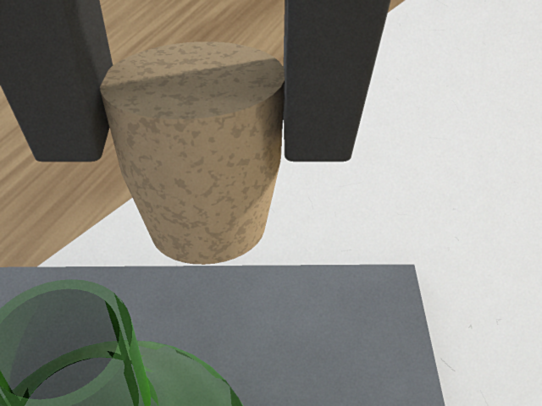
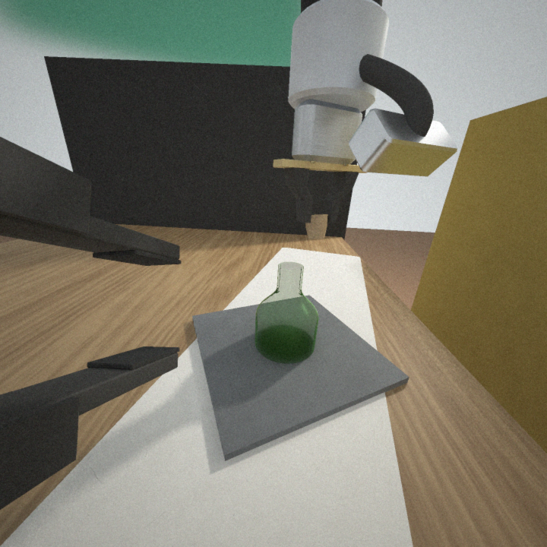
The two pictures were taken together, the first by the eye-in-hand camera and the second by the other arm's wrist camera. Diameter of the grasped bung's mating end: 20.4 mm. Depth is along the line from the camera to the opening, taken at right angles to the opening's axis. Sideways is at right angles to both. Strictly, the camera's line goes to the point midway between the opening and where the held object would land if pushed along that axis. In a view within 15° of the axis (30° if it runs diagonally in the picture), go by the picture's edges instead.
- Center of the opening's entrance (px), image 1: (55, 340)
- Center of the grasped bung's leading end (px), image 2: (316, 238)
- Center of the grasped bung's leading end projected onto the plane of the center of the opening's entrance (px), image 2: (313, 262)
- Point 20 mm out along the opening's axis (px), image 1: (21, 263)
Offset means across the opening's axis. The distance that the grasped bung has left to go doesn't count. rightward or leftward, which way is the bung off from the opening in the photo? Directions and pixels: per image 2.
rightward
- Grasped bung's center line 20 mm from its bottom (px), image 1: (195, 94)
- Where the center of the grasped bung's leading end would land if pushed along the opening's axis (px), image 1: (218, 331)
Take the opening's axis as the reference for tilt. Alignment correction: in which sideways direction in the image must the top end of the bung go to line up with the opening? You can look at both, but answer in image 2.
Right
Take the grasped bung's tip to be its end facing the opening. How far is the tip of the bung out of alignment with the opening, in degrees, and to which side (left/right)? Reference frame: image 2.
7 degrees, right
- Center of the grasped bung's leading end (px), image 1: (208, 227)
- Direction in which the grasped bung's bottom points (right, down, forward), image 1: [0.02, 0.82, 0.58]
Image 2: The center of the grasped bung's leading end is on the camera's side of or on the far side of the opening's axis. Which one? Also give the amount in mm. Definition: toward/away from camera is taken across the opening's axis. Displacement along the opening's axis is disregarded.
Far side, 16 mm
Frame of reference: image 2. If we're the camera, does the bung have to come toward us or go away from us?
toward us
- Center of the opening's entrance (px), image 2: (290, 265)
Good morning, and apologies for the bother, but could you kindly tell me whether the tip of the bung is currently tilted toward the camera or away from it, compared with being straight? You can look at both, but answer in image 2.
Toward
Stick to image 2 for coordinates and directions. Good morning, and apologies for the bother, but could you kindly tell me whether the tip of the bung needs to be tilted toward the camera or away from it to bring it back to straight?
Away
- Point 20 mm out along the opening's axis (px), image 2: (292, 246)
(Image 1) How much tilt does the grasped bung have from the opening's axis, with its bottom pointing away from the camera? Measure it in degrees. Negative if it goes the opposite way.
-10
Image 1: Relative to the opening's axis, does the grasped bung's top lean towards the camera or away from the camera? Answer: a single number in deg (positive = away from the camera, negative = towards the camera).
10
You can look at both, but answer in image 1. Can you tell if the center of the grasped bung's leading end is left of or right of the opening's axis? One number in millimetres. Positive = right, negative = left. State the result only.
26
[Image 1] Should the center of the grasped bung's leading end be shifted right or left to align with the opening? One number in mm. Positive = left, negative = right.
26
